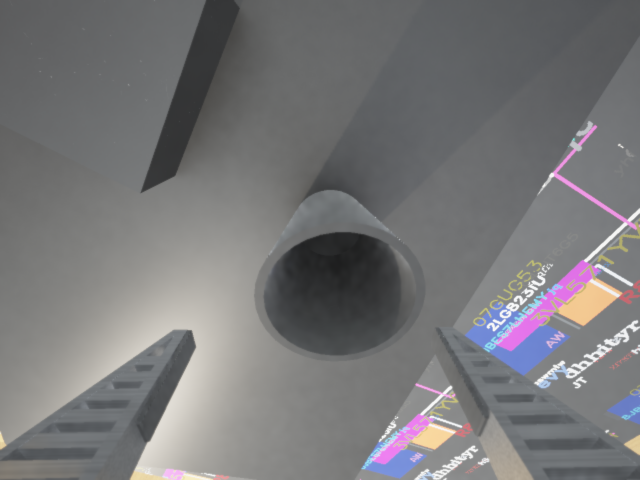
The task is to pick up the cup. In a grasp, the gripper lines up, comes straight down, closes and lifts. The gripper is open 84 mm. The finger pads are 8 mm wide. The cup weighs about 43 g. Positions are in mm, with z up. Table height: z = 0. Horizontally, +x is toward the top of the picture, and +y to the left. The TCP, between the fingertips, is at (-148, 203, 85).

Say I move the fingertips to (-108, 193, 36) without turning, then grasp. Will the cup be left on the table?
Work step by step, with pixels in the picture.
Open fingertips: (241, 187) and (427, 188)
Their height above the table: 36 mm
Way in: clear.
The fingers overlap it by 38 mm from their tips.
They meet a corner or a slope.
That's too steep for friction to hold.
Answer: Yes.

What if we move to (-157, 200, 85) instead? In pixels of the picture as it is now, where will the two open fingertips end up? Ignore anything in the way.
(207, 355) and (436, 352)

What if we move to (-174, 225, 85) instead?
(149, 387) and (364, 384)
